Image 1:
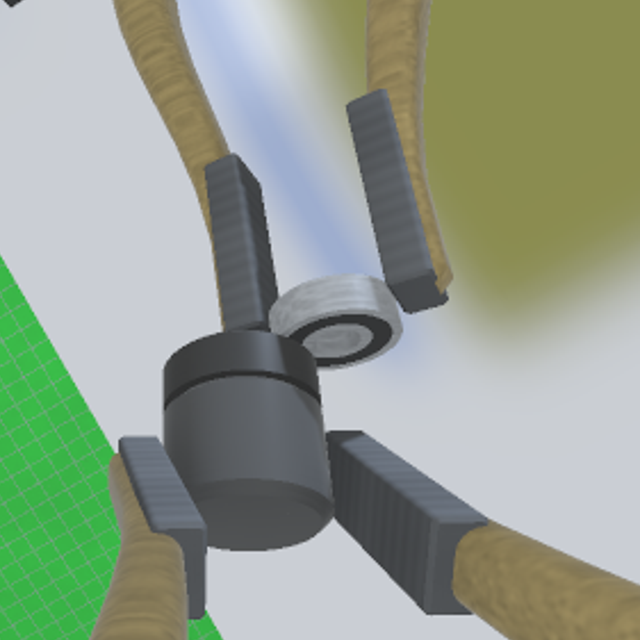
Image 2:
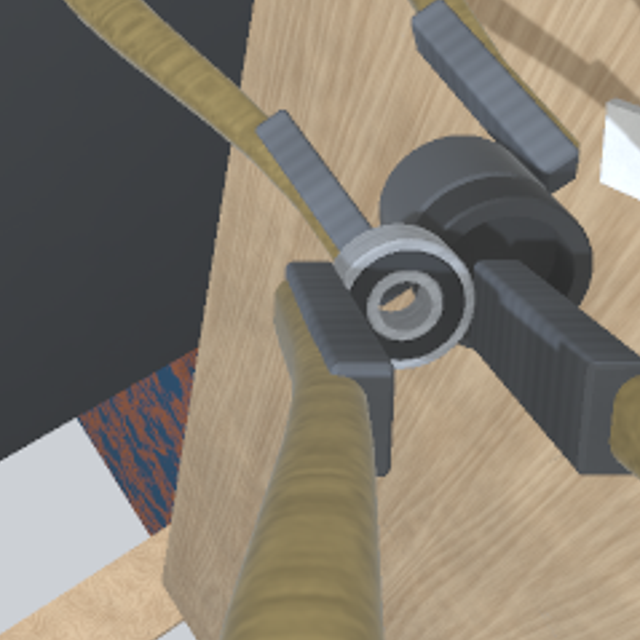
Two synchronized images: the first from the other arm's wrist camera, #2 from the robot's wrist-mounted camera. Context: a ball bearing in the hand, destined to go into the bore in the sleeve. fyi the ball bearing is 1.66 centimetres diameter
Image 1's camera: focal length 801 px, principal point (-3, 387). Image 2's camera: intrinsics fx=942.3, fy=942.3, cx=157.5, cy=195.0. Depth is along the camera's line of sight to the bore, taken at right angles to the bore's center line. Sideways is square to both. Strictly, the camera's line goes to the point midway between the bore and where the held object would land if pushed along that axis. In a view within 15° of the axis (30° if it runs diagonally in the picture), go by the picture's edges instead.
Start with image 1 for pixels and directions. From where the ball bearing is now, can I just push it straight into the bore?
No. Tilt the ball bearing's tail end 3 degrees to the right and 5 degrees further from the camera, pivoting on its leading end. Shift the ball bearing 13.6 mm to the left and 3.8 mm further from the camera. Then guide it straight in.
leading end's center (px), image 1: (336, 341)
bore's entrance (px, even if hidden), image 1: (237, 372)
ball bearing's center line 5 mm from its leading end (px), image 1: (330, 311)
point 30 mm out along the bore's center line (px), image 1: (229, 221)
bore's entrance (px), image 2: (505, 278)
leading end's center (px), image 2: (393, 287)
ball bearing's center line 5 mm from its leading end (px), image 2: (403, 304)
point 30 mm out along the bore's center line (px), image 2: (613, 428)
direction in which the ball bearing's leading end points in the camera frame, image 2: [-0.02, -0.29, 0.96]
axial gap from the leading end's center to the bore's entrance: 1.0 mm
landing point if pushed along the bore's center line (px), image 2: (391, 283)
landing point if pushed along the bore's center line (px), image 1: (337, 347)
